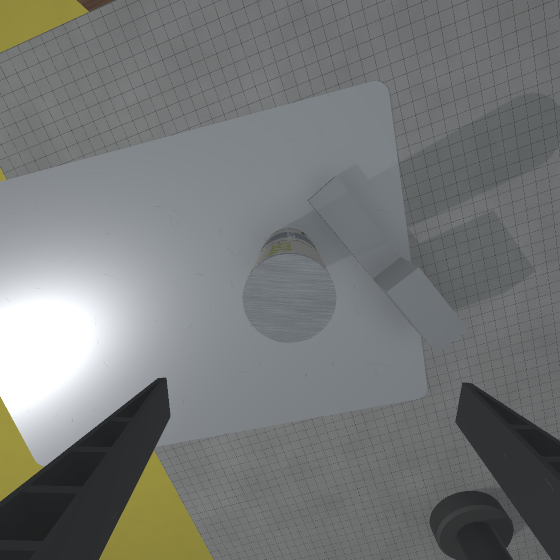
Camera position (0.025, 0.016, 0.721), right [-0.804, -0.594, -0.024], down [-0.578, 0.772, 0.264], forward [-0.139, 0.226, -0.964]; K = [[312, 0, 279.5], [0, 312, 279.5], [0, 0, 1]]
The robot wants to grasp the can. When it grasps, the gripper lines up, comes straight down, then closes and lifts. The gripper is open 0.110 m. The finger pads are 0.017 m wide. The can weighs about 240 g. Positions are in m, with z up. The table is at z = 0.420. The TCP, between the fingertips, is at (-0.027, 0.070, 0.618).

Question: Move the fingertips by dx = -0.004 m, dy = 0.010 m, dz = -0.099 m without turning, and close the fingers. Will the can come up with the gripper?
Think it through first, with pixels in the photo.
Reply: Open fingertips: (218, 322) and (376, 324)
Their height above the table: 0.099 m
Way in: clear.
The fingers overlap it by 0.035 m from their tips.
They meet a corner or a slope.
That's too steep for friction to hold.
Answer: No.

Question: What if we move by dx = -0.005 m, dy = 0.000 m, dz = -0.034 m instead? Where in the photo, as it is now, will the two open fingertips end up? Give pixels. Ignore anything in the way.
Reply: (202, 359) and (428, 362)

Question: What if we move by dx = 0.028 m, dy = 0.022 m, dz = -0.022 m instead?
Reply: (109, 368) and (351, 372)
